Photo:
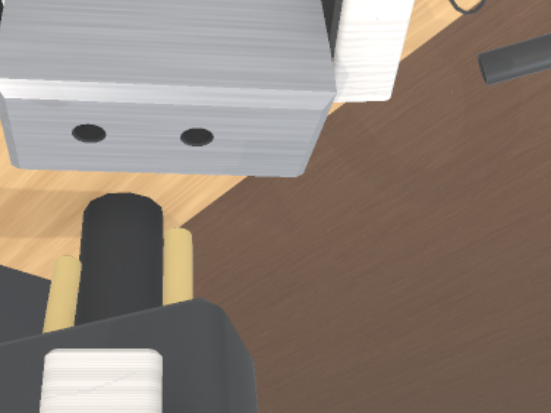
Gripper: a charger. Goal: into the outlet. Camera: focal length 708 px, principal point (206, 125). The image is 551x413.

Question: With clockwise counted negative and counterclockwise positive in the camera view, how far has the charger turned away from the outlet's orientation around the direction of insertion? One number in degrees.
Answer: +24.7°
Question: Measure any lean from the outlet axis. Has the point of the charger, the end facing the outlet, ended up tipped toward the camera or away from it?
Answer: Away from it
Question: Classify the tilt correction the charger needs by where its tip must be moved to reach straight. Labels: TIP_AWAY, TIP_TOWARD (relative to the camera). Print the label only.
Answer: TIP_TOWARD
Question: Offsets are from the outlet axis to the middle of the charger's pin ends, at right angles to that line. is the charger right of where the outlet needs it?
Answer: no
